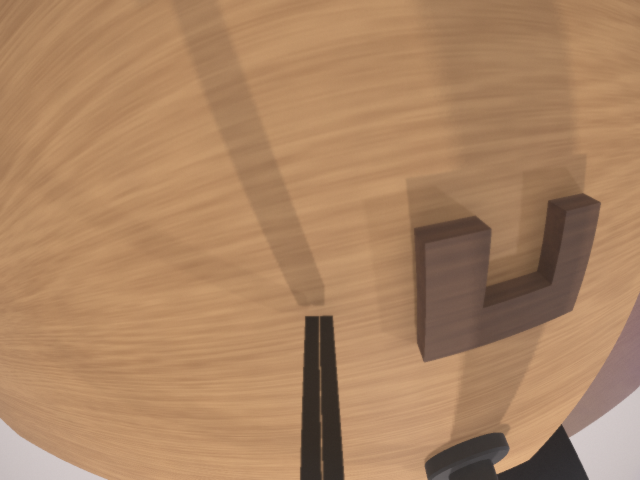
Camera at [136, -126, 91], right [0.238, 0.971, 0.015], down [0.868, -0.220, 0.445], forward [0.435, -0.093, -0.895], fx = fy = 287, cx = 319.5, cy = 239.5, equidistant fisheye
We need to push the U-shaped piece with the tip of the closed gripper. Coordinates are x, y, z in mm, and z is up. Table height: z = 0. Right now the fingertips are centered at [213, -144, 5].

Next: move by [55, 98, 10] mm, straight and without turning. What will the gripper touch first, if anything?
The U-shaped piece

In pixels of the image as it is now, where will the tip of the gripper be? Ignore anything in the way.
[522, 360]
